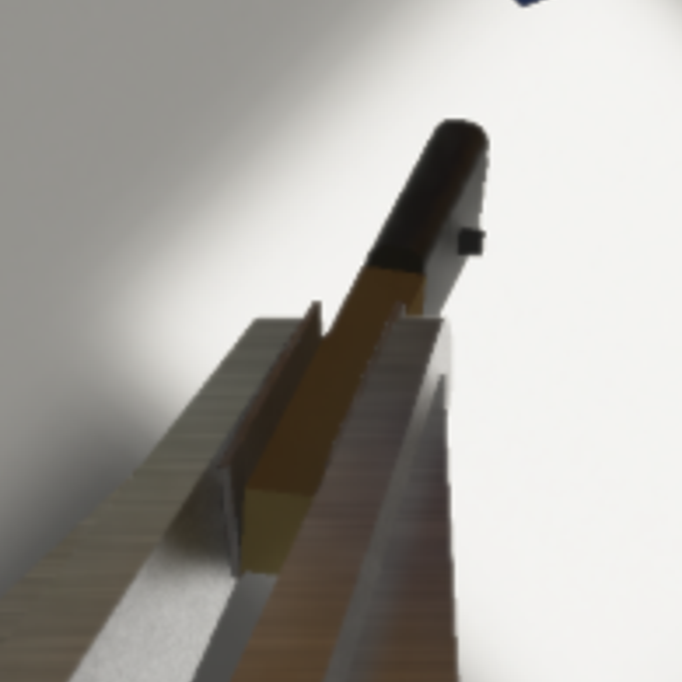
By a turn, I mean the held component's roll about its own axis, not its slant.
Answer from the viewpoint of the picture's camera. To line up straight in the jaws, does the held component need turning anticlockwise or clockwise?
Anticlockwise
